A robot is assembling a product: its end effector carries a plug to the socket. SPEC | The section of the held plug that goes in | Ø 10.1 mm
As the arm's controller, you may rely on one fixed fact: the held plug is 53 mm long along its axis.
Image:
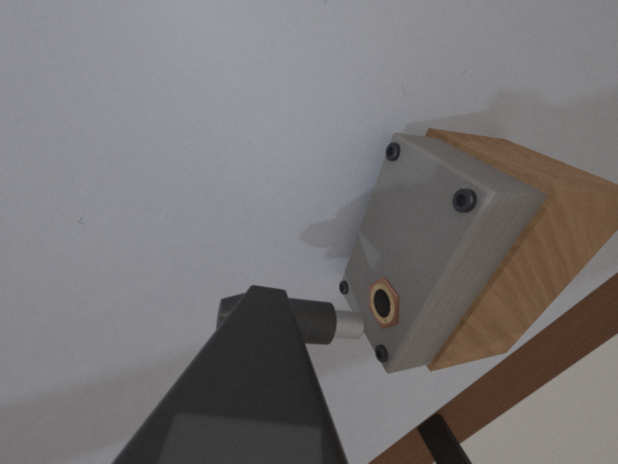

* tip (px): [360, 325]
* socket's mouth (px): [381, 303]
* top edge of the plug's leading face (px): [360, 316]
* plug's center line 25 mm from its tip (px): [299, 320]
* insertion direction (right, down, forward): [0.93, -0.02, 0.37]
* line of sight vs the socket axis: 56°
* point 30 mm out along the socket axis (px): [309, 312]
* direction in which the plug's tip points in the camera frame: [0.93, 0.17, 0.32]
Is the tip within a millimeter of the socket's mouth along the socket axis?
no
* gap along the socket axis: 7.2 mm
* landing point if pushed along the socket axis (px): [375, 323]
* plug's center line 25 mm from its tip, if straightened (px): [299, 335]
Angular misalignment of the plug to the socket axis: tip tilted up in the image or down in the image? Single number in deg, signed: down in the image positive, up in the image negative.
11
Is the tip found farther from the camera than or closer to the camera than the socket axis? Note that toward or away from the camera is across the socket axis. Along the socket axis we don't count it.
farther
